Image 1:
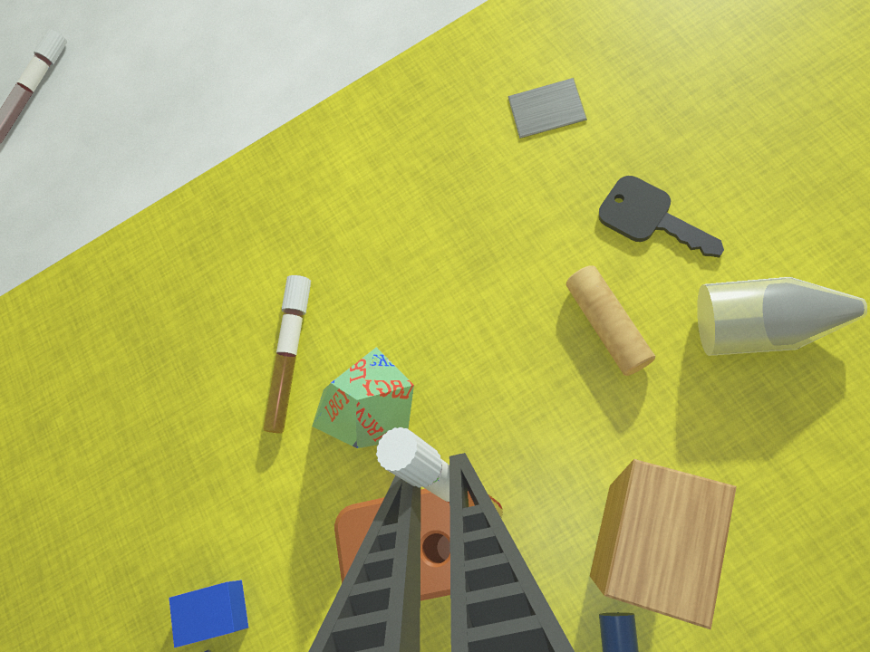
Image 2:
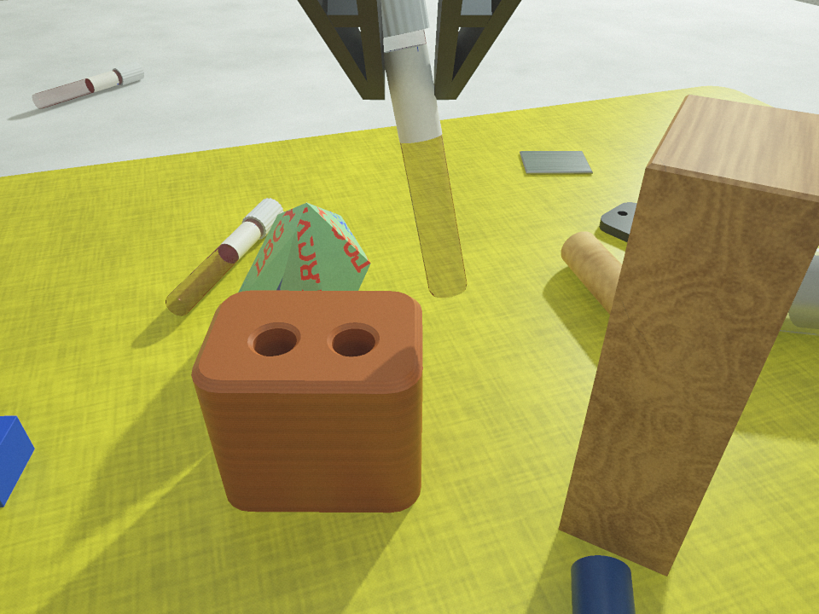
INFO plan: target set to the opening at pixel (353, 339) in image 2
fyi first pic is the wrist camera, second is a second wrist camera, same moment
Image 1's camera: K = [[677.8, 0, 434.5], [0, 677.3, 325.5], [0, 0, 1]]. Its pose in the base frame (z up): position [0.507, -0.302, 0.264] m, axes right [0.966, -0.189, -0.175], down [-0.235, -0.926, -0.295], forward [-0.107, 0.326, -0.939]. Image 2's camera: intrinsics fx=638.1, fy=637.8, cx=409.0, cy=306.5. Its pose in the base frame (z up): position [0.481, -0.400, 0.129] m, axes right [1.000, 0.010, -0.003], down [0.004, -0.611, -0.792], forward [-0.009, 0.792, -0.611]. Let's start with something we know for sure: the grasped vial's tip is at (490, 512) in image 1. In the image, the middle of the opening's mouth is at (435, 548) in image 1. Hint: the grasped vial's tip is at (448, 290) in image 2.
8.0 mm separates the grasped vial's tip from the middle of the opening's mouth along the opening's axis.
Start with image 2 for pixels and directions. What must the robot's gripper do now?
Tilt the grasped vial's tail end 11° to the right and 13° toward the viewer, pivoting on its tip. Shift the grasped vial 20.4 mm to the left and 6.2 mm toward the viewer. Then slide it straight in.
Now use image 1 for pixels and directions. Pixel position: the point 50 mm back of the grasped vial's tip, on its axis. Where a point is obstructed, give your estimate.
(424, 468)
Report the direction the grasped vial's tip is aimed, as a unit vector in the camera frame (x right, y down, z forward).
[0.39, 0.44, 0.81]
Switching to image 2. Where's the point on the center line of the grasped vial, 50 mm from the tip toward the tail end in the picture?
(403, 41)
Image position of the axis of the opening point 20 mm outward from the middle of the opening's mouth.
(347, 260)
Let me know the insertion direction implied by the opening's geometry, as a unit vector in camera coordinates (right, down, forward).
[0.00, 0.79, 0.61]
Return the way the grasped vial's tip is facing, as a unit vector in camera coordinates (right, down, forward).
[0.19, 0.89, 0.41]
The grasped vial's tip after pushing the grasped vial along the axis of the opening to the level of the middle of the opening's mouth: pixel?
(447, 319)
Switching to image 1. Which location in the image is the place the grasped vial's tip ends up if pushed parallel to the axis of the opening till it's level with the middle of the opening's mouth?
(493, 513)
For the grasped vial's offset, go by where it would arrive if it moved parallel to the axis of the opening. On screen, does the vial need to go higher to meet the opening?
No
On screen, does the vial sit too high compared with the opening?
Yes
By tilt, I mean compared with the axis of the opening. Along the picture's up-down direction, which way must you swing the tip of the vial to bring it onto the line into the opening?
Upward
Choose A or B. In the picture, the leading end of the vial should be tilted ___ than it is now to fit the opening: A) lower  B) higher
B
